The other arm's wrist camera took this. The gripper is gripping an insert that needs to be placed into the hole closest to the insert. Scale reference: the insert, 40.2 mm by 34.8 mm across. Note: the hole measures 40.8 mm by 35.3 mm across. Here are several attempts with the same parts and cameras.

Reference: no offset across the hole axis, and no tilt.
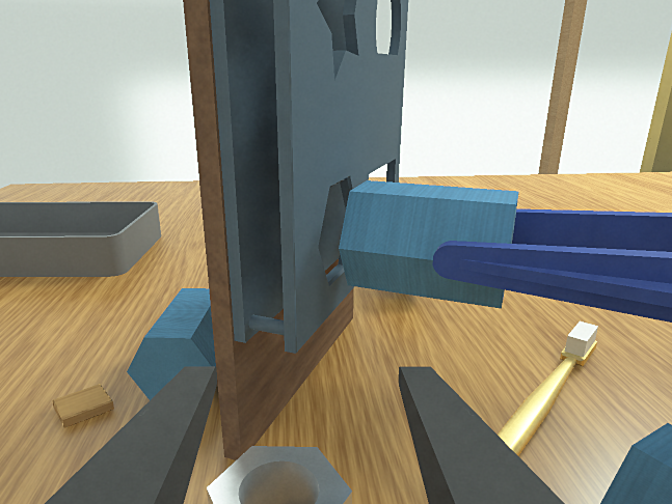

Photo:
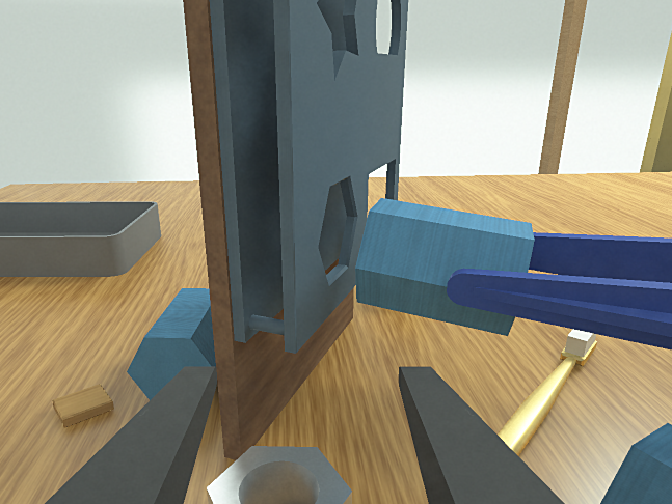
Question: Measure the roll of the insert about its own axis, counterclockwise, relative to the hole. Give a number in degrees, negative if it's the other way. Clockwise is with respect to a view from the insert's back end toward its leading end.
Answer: 0.0
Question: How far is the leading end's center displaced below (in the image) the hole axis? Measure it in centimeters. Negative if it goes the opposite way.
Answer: 0.58
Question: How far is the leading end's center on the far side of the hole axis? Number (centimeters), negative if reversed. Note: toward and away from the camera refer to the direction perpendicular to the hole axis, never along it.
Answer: 0.18
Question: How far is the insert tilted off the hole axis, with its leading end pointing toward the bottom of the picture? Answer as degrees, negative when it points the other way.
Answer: -4.2
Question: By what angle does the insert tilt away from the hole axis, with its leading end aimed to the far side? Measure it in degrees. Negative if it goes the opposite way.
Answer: -5.4
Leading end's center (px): (369, 249)

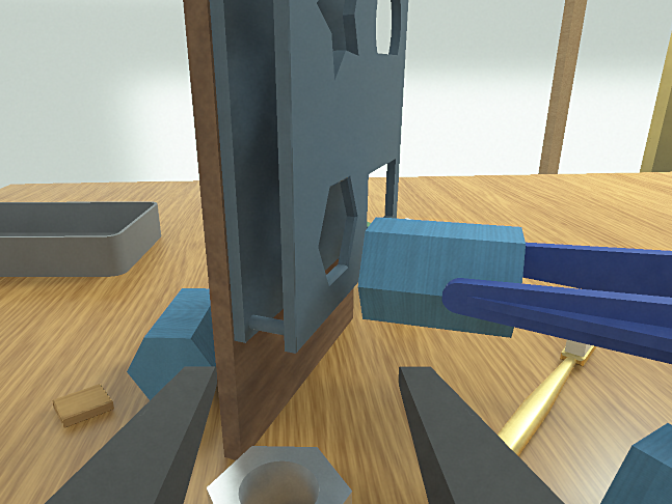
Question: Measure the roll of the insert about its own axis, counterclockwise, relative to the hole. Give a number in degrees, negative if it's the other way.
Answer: 0.0
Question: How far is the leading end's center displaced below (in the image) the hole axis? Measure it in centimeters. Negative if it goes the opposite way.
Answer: 1.26
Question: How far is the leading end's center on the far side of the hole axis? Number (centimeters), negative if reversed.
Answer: 0.90
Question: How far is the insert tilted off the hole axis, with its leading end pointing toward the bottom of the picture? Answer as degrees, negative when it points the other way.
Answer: 2.0
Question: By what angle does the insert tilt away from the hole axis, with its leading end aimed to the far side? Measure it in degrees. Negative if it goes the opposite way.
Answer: -5.2
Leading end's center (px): (369, 267)

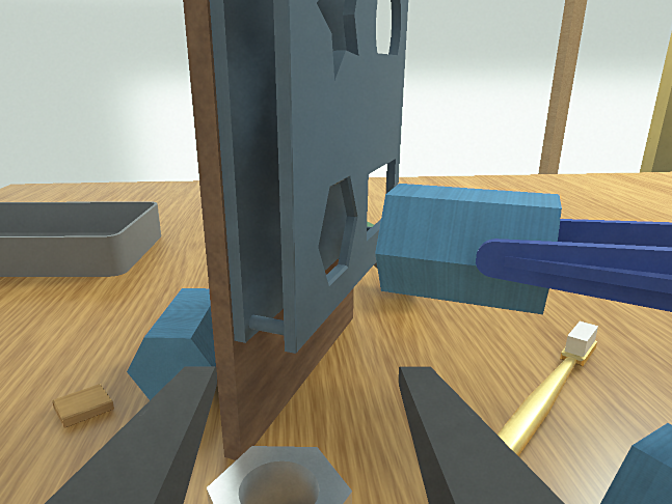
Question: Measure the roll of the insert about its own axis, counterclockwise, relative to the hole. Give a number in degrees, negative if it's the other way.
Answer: 0.0
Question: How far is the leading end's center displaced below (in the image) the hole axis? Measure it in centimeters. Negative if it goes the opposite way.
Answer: 0.02
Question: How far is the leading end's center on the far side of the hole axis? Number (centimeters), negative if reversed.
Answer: -0.01
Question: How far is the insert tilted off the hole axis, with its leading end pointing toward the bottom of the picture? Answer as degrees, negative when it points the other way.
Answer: 0.2
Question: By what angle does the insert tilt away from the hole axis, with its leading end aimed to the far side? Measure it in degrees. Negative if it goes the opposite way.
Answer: -0.6
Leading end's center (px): (390, 236)

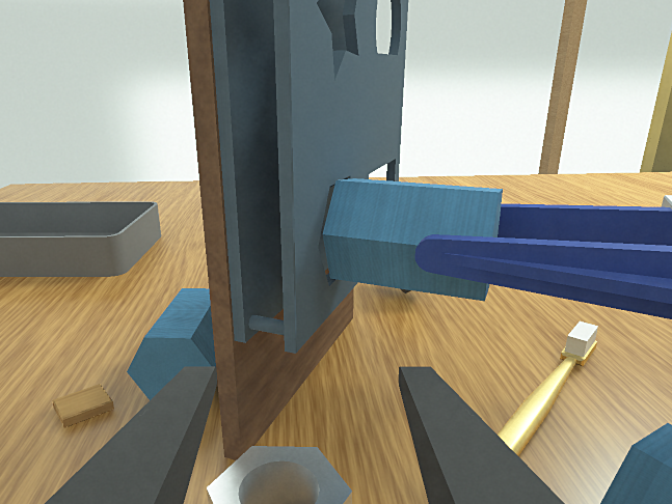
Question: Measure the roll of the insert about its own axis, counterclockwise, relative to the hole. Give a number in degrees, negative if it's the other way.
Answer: -8.4
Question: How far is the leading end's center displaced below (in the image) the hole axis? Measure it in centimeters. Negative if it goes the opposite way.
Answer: -0.13
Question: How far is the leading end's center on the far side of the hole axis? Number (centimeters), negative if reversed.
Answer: -0.23
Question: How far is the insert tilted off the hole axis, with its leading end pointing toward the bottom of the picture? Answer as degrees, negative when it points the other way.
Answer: 0.0
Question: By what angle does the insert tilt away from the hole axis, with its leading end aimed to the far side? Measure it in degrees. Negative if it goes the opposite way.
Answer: 0.0
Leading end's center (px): (342, 227)

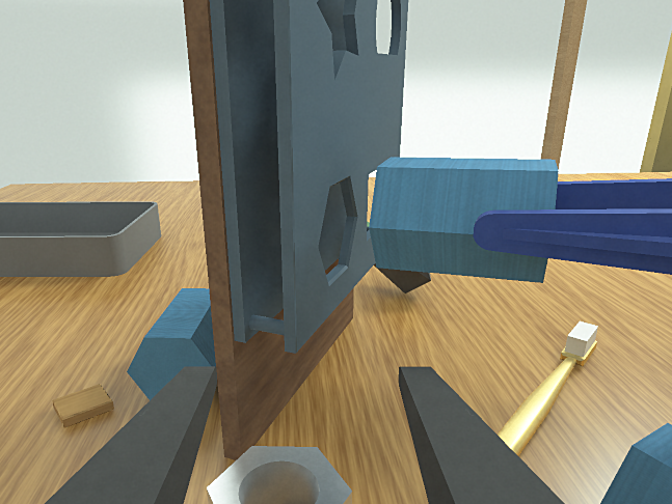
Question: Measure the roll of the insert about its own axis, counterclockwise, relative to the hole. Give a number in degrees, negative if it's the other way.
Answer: 0.9
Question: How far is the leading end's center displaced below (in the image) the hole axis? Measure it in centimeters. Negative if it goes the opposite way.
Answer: -0.83
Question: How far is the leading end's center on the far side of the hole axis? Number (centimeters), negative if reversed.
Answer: -0.48
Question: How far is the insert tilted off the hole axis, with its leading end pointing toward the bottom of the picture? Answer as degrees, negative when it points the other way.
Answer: 2.3
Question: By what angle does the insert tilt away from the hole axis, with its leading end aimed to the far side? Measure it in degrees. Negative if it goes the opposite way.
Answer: -1.4
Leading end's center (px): (383, 211)

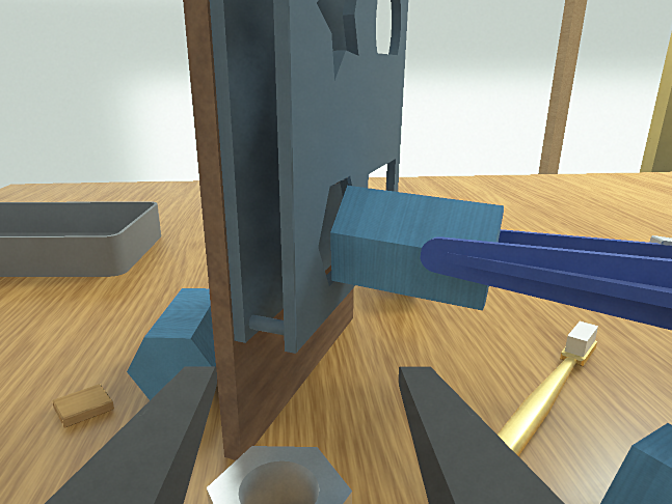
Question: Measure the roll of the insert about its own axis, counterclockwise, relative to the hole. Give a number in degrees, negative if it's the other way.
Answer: -17.8
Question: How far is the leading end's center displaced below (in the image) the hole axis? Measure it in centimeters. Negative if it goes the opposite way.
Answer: 0.11
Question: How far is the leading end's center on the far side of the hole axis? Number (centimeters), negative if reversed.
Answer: 0.36
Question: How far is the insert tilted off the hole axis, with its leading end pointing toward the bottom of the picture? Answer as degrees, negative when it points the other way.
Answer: -2.8
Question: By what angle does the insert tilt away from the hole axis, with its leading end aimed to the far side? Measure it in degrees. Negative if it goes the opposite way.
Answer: -0.9
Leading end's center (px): (347, 234)

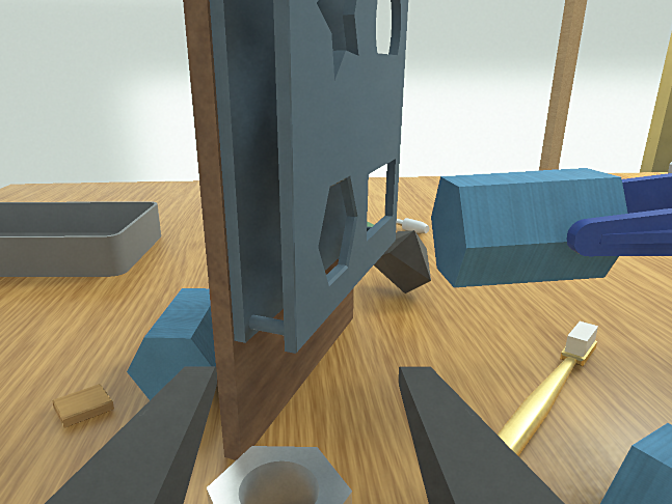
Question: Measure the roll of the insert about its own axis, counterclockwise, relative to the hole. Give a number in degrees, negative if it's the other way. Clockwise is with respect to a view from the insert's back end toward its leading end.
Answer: -0.8
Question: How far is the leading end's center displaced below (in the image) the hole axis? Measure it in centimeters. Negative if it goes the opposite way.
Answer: -0.38
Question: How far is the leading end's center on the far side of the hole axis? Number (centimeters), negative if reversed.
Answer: 0.16
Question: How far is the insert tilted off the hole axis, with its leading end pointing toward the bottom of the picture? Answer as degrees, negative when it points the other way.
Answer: 9.6
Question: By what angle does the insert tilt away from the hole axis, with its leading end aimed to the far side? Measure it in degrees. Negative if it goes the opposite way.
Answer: -24.8
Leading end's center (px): (446, 231)
